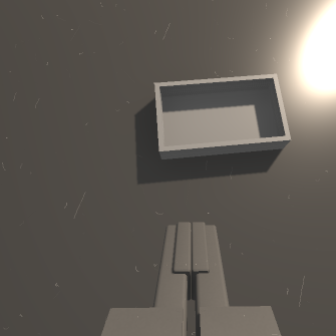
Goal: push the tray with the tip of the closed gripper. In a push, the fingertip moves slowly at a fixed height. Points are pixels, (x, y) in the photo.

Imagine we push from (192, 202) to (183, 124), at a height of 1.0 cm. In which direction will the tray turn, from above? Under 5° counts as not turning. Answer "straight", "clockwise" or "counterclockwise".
clockwise
